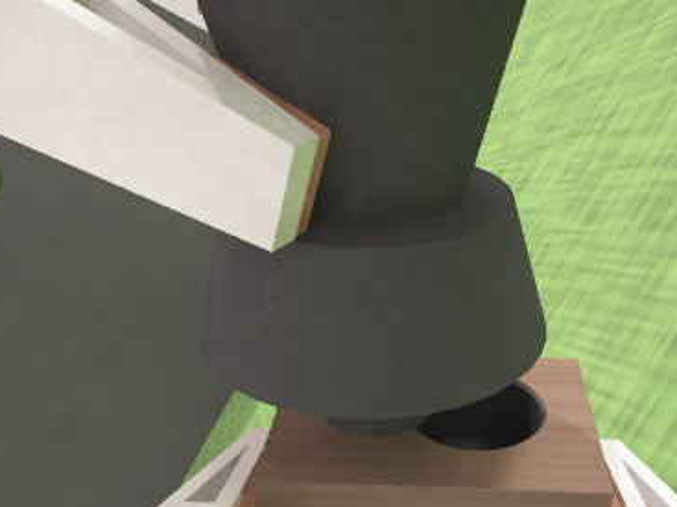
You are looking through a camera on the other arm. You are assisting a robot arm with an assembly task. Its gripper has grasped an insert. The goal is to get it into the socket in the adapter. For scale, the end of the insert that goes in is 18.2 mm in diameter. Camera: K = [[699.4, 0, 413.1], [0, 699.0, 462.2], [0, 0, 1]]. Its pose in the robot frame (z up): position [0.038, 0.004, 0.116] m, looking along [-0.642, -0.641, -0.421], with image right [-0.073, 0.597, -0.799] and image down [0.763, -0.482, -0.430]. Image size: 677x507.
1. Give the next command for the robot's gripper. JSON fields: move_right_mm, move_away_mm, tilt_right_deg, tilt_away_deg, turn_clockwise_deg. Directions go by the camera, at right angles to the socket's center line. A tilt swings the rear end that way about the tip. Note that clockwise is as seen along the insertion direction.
{"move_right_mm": 14.7, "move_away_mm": 3.5, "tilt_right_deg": 0, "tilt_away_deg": 0, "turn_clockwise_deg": 0}

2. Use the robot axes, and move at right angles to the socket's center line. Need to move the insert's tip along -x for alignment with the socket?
yes

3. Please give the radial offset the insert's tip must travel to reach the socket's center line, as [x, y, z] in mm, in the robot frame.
[-4.0, 8.1, -12.1]

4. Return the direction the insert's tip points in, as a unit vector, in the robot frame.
[0.19, -0.78, -0.59]
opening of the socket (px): (474, 406)
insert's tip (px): (376, 401)
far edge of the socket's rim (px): (471, 371)
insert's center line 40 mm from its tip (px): (366, 103)
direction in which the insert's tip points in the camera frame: [-0.01, 0.78, 0.63]
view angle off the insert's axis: 56 degrees
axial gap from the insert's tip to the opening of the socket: 2.9 mm
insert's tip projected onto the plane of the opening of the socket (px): (377, 417)
